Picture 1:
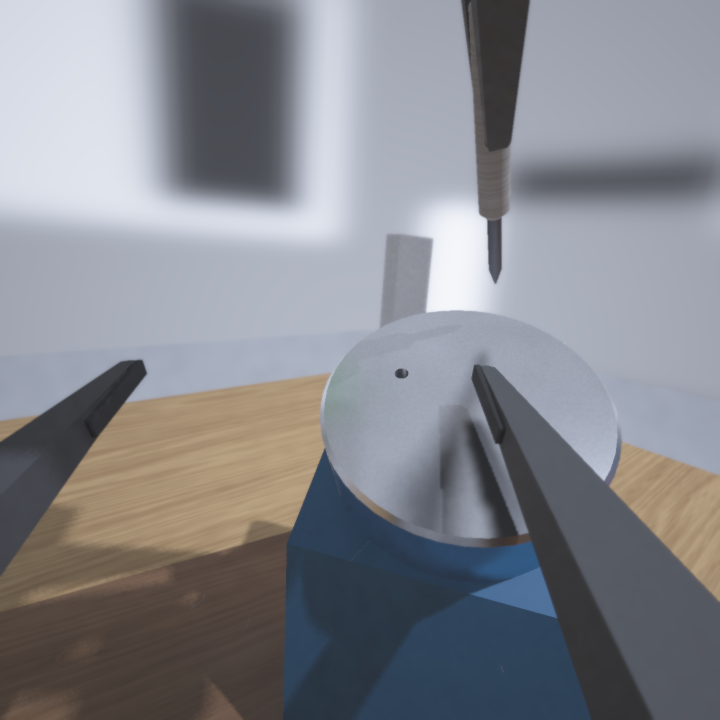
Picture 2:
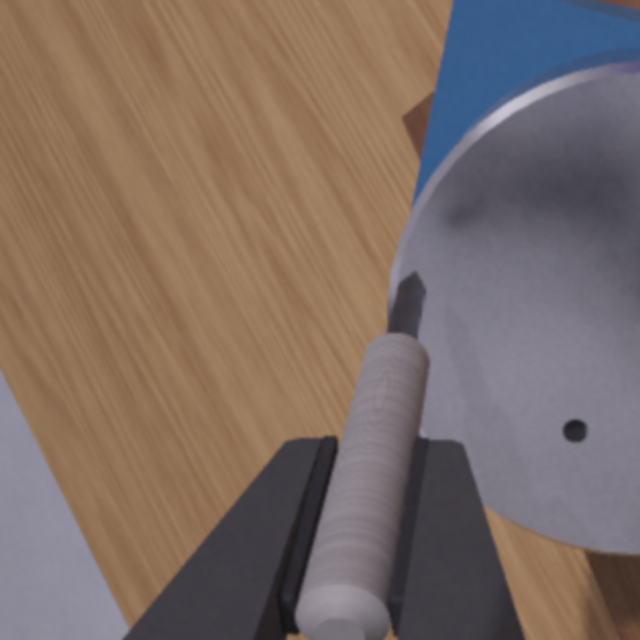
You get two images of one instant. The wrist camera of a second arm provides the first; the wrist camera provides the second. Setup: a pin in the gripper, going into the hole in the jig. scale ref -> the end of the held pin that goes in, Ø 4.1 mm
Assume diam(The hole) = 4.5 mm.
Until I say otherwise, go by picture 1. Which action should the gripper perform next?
Swing the pin's rear end 8.0° right and 5.3° away from the camera, pivoting on its tip. Move the pin 28 mm left and 28 mm towards the camera. Then push it straight in.
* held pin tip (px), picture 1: (495, 283)
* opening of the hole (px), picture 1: (401, 373)
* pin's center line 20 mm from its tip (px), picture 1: (494, 230)
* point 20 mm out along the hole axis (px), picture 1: (399, 326)
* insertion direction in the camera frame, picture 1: [0.11, 0.70, 0.71]
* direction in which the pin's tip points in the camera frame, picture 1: [0.26, 0.63, 0.73]
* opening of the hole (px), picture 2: (575, 431)
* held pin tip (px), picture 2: (415, 272)
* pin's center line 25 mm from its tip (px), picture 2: (398, 355)
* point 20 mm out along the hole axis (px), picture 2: (572, 485)
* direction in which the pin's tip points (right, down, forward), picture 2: [0.01, -0.55, 0.83]
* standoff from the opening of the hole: 15 mm
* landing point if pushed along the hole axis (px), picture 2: (431, 245)
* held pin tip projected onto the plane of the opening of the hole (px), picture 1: (489, 319)
